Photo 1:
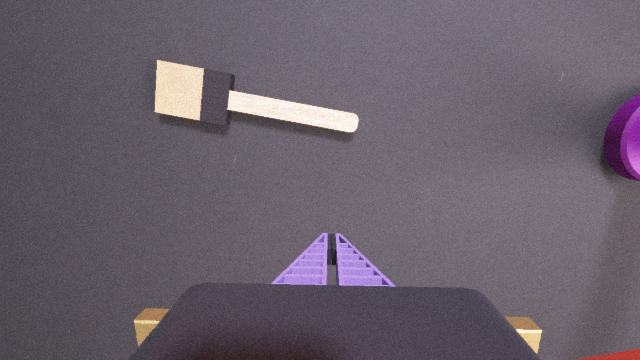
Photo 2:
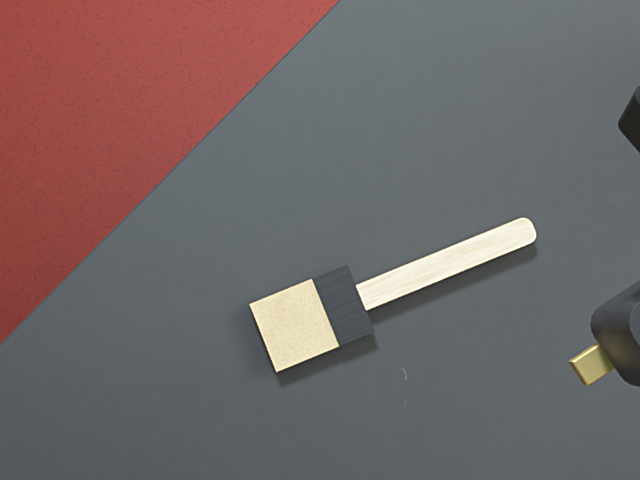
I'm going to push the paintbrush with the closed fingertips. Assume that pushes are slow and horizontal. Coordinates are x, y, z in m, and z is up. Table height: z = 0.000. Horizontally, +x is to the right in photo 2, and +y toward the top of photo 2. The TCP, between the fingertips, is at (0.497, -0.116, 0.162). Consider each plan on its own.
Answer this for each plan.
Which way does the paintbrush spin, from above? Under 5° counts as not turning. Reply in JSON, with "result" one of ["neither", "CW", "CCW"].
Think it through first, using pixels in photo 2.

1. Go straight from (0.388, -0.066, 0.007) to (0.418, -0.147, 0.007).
Center of mass: (368, 295)
Path: (382, 241) to (427, 360)
Looking along the push, its line passes 0.022 m left of the center of mass.
Pushing on the left turns it clockwise.
Answer: {"result": "CW"}

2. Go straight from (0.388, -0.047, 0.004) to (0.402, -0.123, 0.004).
Center of mass: (368, 295)
Path: (381, 214) to (403, 325)
Looking along the push, its line passes 0.020 m left of the center of mass.
Pushing on the left turns it clockwise.
Answer: {"result": "CW"}

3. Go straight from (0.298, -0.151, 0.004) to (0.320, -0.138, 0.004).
Center of mass: (368, 295)
Path: (249, 365) to (281, 346)
The line of the push goes through the center of mass.
That leaves almost no lever to turn it.
Answer: {"result": "neither"}

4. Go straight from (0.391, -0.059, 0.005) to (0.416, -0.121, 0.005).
Center of mass: (368, 295)
Path: (386, 231) to (424, 321)
Looking along the push, its line passes 0.028 m left of the center of mass.
Pushing on the left turns it clockwise.
Answer: {"result": "CW"}

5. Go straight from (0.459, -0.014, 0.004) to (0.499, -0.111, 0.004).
Center of mass: (368, 295)
Path: (483, 167) to (545, 307)
Looking along the push, its line passes 0.109 m left of the center of mass.
Pushing on the left turns it clockwise.
Answer: {"result": "CW"}
